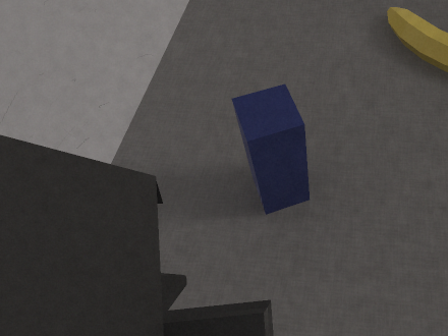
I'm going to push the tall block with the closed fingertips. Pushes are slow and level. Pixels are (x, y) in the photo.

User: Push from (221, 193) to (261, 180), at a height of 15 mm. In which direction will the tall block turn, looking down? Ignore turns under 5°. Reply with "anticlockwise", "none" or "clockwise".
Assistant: none
